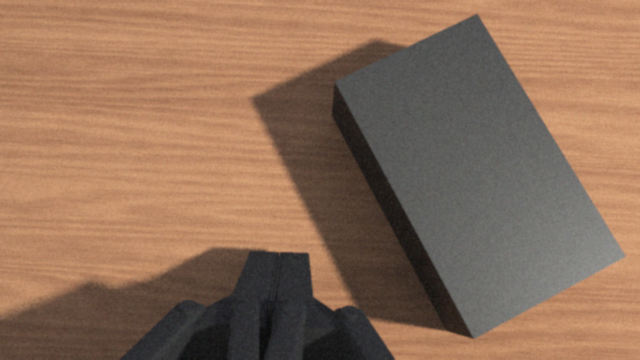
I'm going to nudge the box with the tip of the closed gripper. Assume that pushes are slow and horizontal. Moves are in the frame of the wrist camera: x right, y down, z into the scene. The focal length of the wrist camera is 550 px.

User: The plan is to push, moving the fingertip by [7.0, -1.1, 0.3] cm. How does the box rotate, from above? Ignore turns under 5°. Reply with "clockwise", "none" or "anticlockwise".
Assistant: anticlockwise
